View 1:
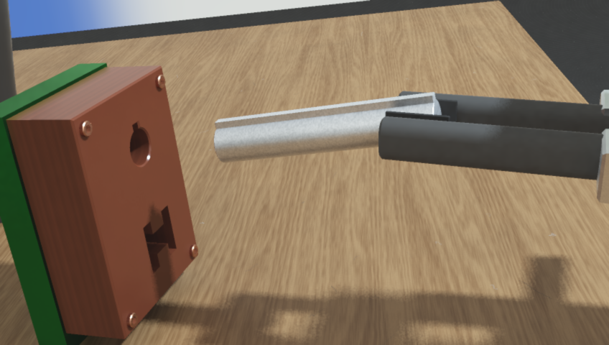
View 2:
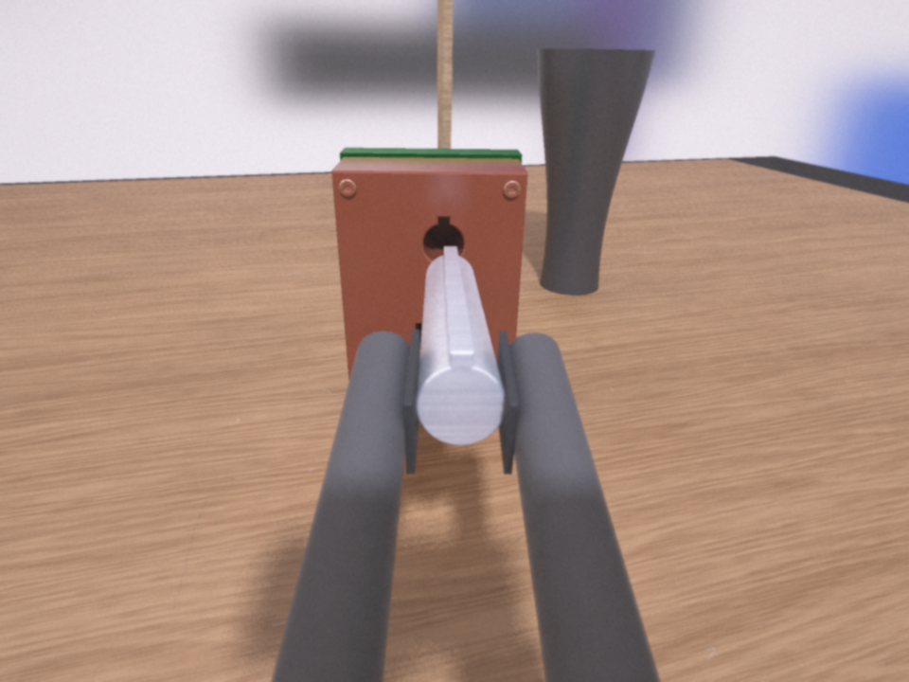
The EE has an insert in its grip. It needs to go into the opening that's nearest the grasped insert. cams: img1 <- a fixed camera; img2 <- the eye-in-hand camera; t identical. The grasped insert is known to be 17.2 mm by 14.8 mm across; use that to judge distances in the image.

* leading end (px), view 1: (222, 144)
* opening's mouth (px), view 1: (140, 147)
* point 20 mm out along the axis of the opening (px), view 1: (184, 147)
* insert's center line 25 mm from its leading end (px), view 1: (280, 137)
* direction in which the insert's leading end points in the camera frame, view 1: [-0.93, 0.09, 0.37]
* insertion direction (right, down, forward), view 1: [-0.94, -0.02, 0.33]
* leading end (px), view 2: (450, 278)
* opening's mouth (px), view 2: (443, 244)
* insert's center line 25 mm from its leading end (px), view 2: (452, 301)
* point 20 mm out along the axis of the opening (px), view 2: (443, 262)
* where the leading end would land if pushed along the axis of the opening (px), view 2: (448, 242)
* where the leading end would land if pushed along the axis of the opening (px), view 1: (142, 143)
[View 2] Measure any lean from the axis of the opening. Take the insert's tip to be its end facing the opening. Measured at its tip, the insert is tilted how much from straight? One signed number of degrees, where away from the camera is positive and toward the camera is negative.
+6°
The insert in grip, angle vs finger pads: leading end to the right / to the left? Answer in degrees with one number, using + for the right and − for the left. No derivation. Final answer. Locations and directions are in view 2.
-1
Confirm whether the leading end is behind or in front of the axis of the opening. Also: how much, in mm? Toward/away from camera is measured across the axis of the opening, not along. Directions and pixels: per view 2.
0.7 mm in front
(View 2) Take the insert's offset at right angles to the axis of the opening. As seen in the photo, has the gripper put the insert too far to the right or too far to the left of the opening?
It has put it too far to the right.
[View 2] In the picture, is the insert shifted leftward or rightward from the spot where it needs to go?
It's shifted rightward.
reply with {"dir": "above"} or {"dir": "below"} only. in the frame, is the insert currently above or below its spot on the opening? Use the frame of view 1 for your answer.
{"dir": "above"}
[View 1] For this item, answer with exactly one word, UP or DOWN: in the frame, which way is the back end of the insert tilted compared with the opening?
UP
